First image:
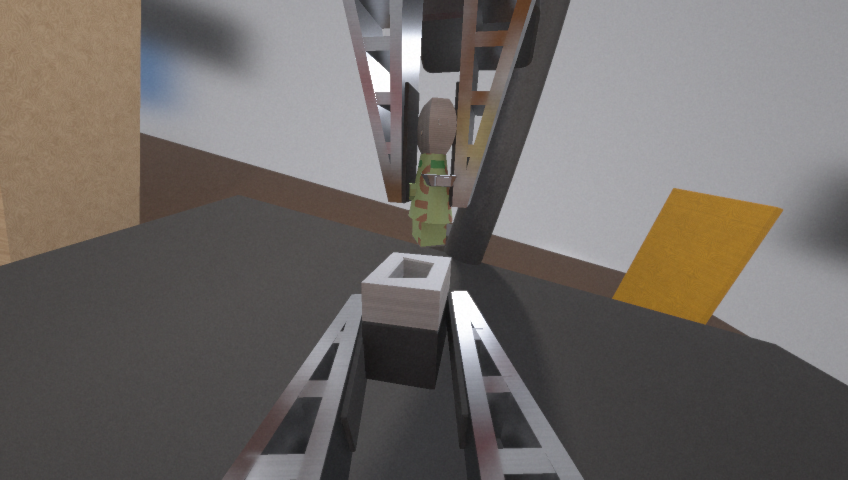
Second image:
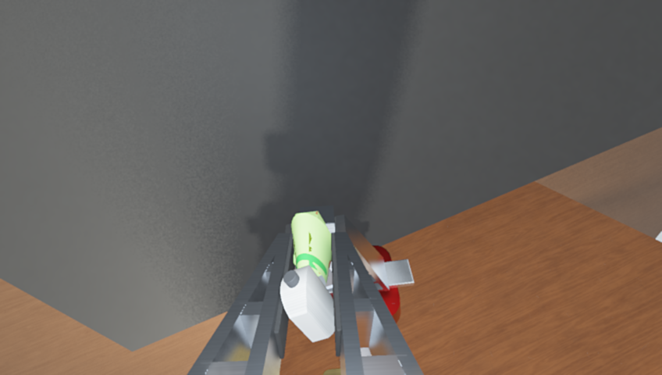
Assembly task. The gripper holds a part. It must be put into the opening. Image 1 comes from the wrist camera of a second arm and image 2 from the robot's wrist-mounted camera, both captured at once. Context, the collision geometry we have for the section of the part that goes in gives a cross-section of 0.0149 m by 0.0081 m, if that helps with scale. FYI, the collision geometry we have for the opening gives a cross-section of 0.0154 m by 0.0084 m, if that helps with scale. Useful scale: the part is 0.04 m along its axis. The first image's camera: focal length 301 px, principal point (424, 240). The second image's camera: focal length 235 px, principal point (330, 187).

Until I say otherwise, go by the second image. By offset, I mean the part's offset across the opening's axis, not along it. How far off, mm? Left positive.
1.9 mm
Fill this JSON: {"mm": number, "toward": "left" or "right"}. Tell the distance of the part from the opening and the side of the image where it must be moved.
{"mm": 1.9, "toward": "right"}
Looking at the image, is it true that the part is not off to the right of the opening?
Yes
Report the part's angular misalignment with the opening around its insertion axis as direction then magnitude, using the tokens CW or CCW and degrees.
CCW 22
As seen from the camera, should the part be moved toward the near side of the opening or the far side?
far
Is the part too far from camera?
No
